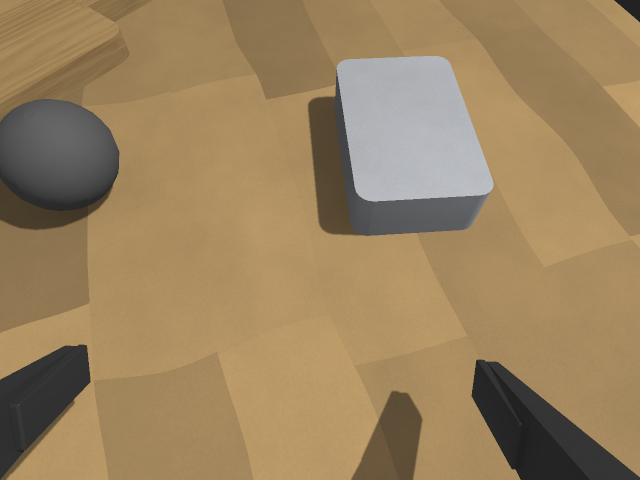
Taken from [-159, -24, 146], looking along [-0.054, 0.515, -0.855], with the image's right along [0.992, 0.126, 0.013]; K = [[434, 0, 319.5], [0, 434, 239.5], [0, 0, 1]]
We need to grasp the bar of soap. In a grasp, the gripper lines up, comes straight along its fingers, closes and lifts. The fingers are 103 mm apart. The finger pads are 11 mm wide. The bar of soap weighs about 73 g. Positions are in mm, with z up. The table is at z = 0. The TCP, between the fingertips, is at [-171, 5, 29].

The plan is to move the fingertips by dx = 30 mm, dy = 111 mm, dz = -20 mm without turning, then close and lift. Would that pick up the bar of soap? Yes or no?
Yes
